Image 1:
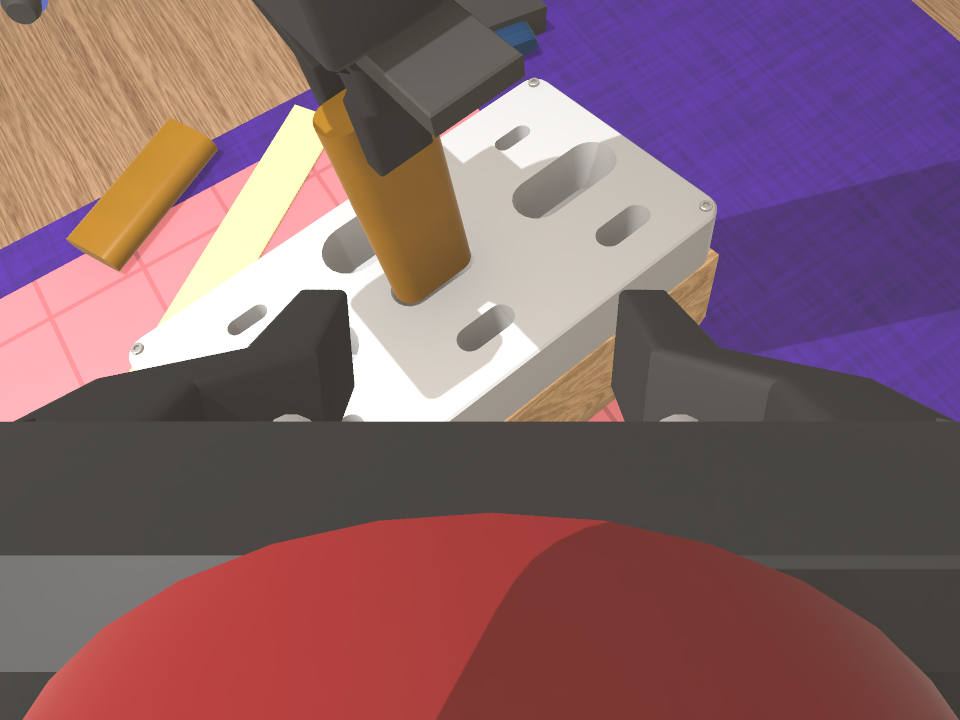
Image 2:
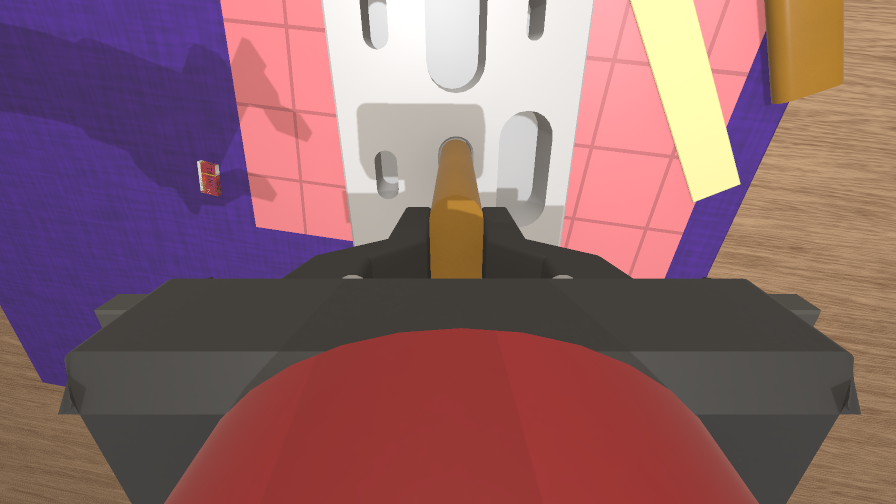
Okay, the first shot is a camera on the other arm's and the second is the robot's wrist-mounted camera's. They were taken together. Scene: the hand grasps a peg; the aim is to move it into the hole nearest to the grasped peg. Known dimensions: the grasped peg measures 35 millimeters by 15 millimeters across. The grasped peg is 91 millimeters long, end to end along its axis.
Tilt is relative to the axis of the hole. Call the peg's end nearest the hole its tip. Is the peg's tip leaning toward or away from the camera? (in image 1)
It's leaning away from the camera.
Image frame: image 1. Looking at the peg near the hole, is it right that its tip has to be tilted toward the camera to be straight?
Yes
